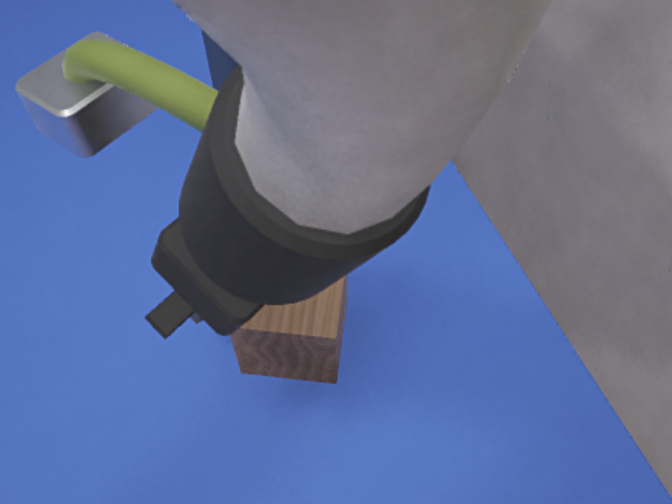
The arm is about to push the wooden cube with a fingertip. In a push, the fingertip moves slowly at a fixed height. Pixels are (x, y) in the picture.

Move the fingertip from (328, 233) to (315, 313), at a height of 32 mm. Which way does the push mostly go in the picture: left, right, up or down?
down

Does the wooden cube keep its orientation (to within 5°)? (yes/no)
no
